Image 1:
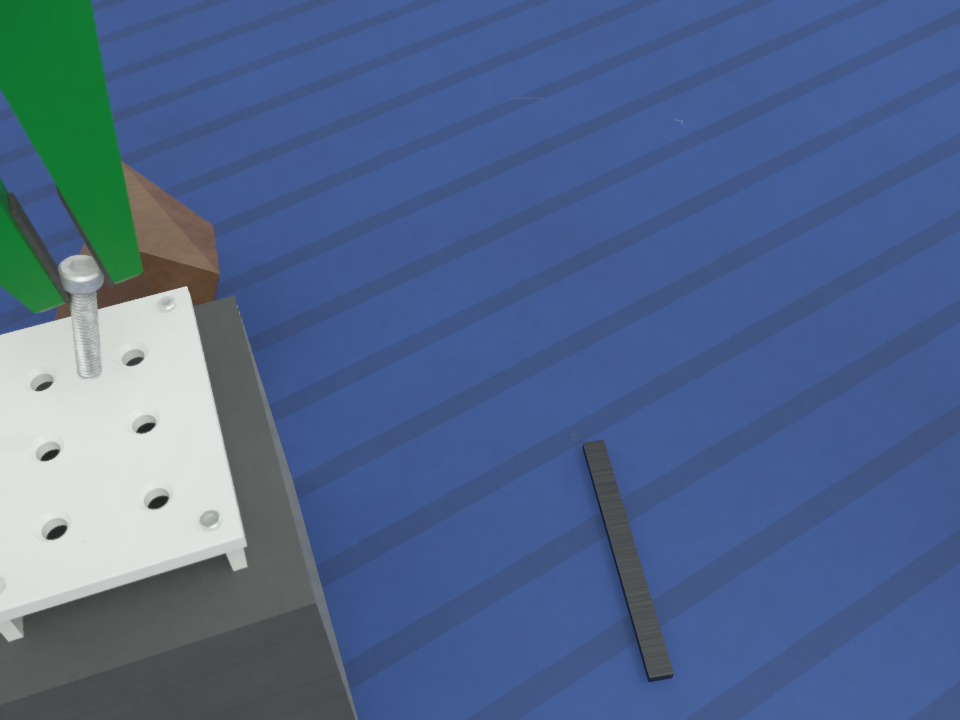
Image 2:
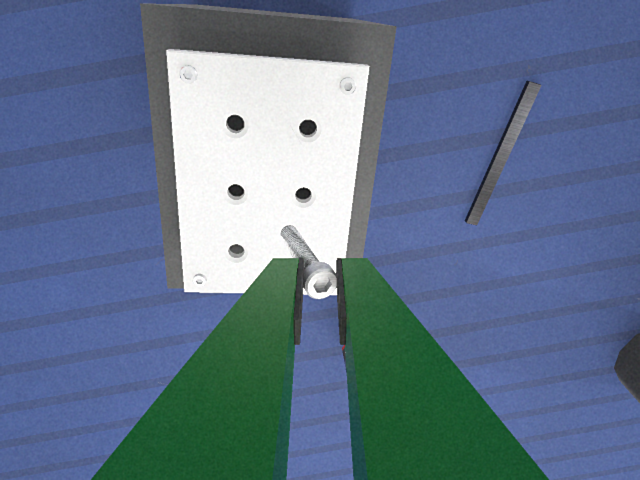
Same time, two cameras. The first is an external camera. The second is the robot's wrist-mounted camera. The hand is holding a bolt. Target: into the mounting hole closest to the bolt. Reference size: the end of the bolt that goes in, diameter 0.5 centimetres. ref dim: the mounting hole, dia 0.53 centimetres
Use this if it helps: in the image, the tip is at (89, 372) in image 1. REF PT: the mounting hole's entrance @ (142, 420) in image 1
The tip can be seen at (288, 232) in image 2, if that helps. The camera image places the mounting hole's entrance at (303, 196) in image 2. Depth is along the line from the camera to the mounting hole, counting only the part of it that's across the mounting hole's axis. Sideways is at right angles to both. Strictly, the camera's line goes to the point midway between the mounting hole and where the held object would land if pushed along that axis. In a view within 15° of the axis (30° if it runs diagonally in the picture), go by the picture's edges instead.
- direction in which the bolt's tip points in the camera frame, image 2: [-0.33, -0.43, 0.84]
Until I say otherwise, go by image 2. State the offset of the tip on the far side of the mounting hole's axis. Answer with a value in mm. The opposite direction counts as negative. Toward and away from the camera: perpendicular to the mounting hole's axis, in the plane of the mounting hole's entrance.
+1.4
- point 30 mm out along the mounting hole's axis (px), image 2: (309, 242)
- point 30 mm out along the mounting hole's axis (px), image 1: (99, 328)
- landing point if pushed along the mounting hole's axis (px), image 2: (287, 202)
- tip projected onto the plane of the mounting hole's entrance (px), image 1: (120, 434)
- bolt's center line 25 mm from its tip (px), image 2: (318, 279)
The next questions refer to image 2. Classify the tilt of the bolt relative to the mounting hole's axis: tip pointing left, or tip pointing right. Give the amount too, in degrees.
left, 14.7°
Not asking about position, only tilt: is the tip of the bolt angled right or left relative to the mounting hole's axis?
left
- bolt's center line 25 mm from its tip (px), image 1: (81, 276)
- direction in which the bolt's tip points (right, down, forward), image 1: [-0.18, 0.73, 0.66]
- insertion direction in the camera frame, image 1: [0.04, 0.65, 0.75]
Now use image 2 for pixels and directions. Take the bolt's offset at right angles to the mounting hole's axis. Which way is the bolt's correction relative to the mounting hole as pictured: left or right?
Right
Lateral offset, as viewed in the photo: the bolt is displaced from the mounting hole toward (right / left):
Left
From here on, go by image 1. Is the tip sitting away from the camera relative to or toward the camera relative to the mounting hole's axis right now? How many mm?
toward, 1.0 mm
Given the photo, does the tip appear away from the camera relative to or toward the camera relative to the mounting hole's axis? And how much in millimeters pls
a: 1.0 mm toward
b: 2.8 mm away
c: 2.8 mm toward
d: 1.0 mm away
a
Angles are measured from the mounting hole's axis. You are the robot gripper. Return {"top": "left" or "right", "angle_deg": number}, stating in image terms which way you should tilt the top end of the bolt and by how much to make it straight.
{"top": "left", "angle_deg": 14.7}
